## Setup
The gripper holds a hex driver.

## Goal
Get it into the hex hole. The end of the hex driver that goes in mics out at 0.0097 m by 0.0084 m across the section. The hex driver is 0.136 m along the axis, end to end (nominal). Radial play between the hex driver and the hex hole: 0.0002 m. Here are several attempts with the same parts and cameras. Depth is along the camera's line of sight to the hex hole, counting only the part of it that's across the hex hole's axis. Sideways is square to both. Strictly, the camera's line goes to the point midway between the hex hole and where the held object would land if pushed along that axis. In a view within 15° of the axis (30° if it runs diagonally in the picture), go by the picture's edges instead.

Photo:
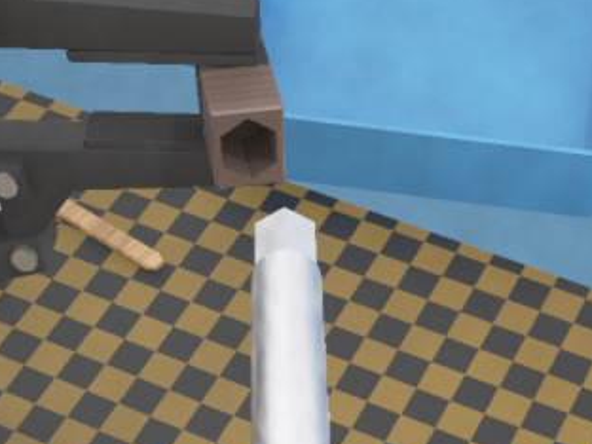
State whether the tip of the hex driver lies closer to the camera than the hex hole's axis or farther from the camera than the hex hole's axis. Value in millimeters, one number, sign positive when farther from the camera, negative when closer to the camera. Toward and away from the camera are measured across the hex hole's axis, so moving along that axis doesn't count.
-1.1
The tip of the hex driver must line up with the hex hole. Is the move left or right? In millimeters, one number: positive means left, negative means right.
1.8

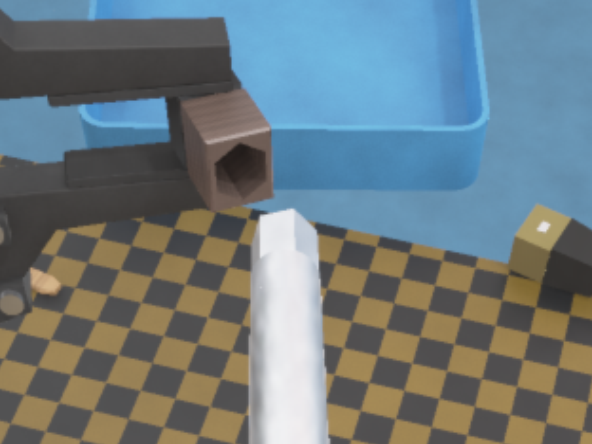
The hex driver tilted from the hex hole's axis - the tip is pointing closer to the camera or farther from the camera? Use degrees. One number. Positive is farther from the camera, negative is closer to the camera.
9
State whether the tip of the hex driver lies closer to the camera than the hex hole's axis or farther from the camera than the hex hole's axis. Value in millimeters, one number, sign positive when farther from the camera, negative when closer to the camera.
-9.1

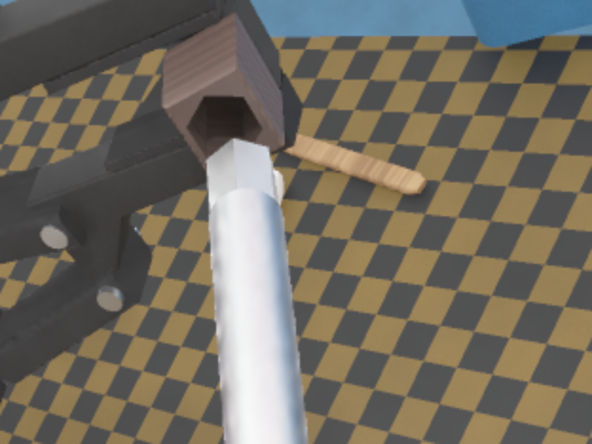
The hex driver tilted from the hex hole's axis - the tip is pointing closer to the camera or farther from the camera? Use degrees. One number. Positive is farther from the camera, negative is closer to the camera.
-5
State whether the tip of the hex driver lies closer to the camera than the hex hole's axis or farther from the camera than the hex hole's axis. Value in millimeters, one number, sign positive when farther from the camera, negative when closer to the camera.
3.2
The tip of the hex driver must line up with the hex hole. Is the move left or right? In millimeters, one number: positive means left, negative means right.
2.1

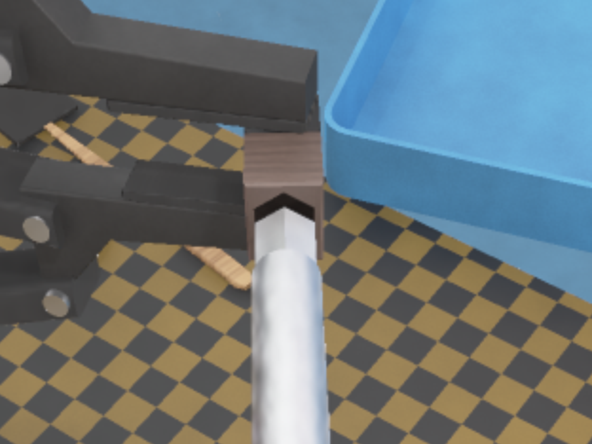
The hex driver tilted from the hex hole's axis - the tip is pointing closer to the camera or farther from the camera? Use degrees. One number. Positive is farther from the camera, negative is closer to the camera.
0
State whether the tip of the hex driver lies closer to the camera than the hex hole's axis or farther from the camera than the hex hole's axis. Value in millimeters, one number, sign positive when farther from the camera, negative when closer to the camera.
0.0
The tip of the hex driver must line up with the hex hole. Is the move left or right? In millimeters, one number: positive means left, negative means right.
0.0

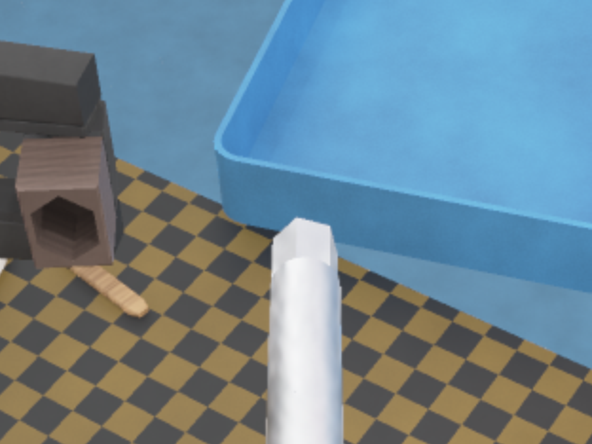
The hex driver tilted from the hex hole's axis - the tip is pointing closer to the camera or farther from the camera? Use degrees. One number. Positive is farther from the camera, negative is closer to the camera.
-1
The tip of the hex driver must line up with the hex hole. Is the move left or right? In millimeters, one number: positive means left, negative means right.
34.2

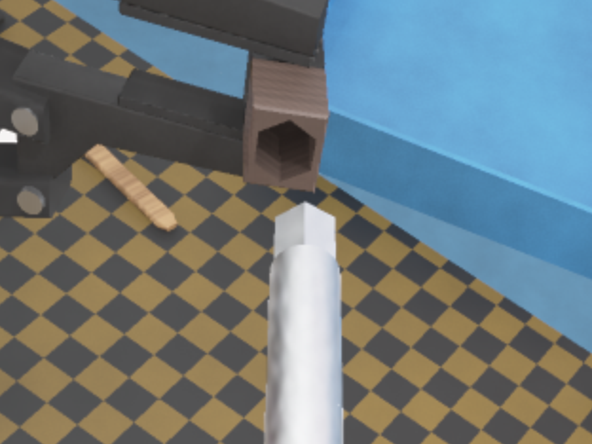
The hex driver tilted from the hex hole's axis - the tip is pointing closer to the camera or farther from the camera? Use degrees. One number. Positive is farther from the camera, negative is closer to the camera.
1
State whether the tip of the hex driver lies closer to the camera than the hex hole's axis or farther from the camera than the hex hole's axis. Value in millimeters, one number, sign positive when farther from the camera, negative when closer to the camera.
0.5
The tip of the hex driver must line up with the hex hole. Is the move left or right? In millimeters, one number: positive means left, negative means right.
2.4

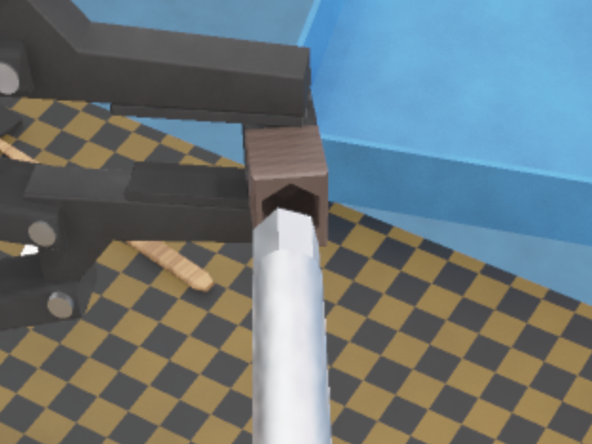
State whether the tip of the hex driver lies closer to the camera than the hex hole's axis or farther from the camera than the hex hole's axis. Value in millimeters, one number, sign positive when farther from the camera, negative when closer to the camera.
-4.1
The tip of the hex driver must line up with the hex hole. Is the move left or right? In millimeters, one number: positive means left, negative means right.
-1.3

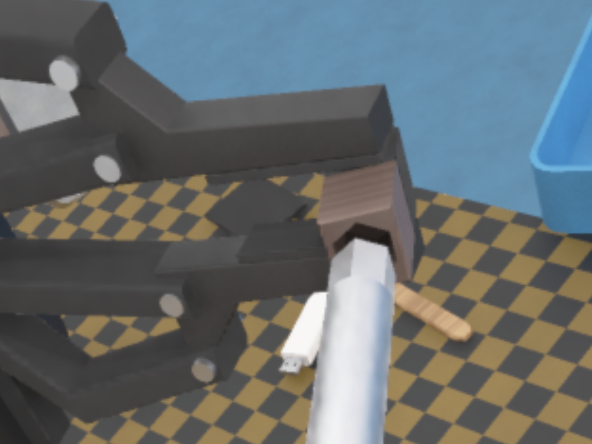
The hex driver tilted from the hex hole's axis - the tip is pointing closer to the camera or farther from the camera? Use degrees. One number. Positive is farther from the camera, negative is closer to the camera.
0
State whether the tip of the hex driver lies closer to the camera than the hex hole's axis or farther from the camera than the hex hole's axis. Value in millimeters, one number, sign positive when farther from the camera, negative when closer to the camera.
-0.1
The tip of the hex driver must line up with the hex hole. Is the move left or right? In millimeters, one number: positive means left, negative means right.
0.0
